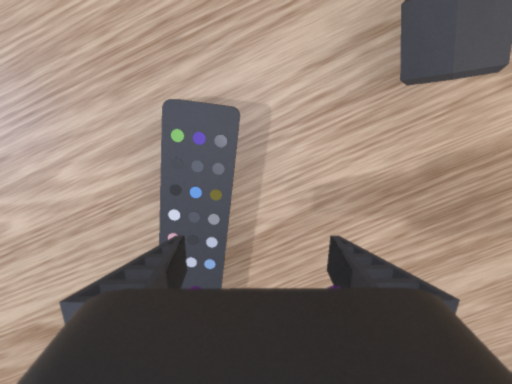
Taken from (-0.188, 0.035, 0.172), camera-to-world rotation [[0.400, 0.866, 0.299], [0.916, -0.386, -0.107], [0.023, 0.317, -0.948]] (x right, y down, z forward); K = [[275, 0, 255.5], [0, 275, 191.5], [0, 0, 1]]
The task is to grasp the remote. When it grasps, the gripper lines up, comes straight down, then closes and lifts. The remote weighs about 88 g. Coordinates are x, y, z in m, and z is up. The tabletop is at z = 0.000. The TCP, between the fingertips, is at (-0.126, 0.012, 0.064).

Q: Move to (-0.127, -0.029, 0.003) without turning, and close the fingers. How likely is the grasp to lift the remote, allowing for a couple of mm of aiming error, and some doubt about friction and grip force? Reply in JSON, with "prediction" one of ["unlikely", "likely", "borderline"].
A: {"prediction": "likely"}

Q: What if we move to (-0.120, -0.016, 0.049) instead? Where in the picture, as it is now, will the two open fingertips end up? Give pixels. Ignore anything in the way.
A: (149, 268) and (273, 268)

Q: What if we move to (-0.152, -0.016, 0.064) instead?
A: (98, 229) and (247, 229)

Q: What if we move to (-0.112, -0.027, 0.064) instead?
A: (127, 306) and (261, 305)

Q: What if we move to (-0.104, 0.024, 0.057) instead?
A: (233, 274) and (362, 274)

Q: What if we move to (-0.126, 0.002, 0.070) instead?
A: (162, 269) and (310, 268)

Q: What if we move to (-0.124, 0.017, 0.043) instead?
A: (206, 233) and (328, 233)

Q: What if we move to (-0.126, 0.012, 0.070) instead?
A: (182, 261) and (332, 261)

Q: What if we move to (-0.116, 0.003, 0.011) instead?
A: (199, 228) and (298, 228)
